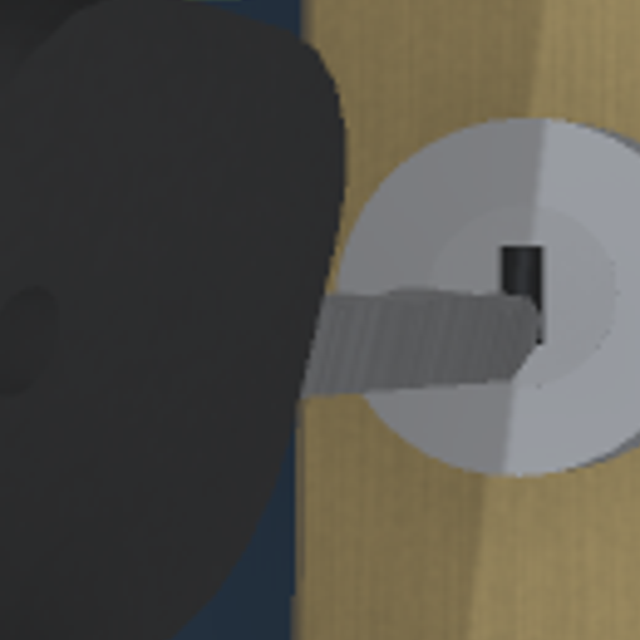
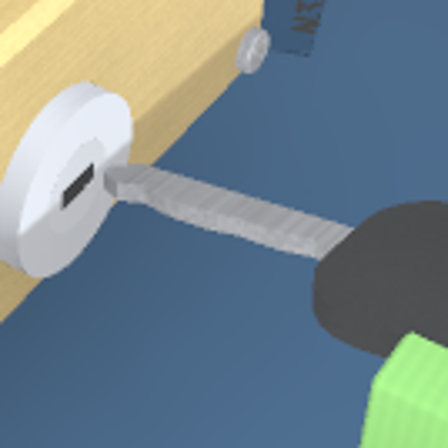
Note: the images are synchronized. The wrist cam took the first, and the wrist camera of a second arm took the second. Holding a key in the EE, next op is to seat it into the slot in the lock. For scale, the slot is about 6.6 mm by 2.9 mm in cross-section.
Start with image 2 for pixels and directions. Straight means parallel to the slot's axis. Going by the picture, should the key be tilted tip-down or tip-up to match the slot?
tip-up
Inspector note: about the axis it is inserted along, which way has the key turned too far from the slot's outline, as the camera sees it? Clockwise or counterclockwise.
clockwise
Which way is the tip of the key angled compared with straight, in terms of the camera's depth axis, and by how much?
Away from the camera, 9°
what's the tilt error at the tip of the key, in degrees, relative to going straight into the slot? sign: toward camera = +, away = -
-9°
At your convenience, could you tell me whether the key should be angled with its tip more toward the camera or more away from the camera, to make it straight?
Toward
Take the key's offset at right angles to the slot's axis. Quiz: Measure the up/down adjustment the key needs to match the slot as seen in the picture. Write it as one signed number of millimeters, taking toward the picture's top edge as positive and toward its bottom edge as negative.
-2.6 mm
